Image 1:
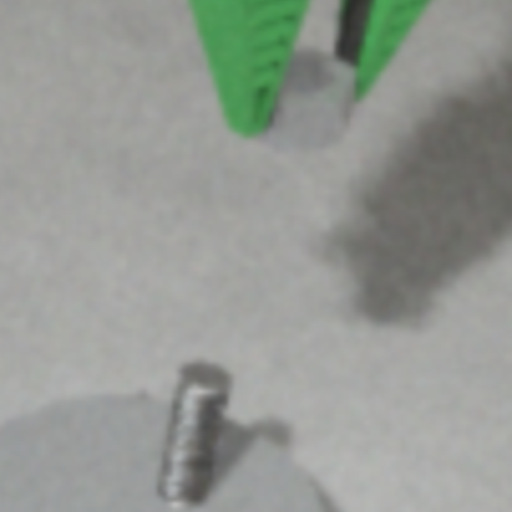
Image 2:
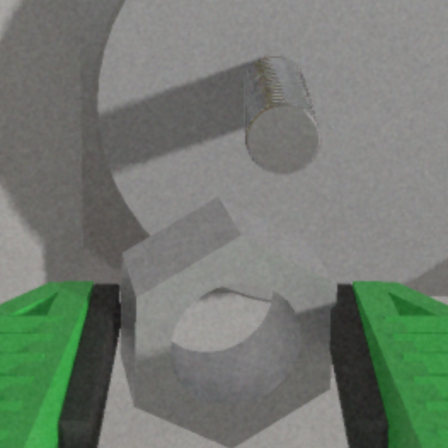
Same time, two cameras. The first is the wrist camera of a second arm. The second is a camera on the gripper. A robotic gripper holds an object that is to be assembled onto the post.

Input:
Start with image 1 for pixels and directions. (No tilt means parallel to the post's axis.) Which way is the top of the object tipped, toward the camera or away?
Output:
toward
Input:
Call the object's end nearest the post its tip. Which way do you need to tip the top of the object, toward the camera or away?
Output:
away
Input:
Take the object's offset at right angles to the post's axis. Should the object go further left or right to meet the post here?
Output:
left
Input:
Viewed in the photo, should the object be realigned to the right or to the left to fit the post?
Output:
Left
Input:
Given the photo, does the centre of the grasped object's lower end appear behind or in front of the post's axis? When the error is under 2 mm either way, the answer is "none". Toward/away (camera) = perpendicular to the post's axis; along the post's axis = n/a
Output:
Behind
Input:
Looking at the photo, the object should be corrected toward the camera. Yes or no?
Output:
Yes
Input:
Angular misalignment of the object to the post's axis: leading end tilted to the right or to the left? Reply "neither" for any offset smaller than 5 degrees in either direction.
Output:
Right
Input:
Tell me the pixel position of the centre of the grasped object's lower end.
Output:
(296, 123)
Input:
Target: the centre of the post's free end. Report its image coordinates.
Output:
(205, 375)
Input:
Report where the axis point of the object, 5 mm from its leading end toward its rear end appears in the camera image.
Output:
(298, 96)
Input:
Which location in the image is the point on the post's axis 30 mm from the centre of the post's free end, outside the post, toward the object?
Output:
(236, 224)
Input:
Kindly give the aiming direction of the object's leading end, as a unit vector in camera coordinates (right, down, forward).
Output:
[0.12, 0.72, 0.68]
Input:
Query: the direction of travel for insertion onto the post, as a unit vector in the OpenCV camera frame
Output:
[-0.06, 0.81, 0.58]
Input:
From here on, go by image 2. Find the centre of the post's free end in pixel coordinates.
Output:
(283, 140)
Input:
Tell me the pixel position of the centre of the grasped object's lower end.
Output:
(213, 296)
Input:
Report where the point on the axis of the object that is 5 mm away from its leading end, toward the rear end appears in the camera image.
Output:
(226, 323)
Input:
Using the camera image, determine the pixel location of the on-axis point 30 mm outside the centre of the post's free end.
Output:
(299, 233)
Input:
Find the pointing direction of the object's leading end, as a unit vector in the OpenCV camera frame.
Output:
[-0.22, -0.24, 0.94]
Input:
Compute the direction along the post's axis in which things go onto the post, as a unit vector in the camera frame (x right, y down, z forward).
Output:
[0.00, -0.24, 0.97]
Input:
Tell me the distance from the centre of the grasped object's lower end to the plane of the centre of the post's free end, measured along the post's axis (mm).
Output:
46.7 mm
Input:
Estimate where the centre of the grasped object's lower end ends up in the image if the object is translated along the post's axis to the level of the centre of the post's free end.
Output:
(216, 129)
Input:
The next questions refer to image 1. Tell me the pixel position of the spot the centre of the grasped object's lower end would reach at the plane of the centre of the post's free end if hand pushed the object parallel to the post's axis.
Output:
(244, 364)
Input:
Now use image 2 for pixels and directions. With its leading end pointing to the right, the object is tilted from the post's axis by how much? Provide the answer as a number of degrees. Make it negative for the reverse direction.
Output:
-13
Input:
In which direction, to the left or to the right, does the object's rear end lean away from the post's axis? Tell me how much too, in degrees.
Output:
Right, 13 degrees
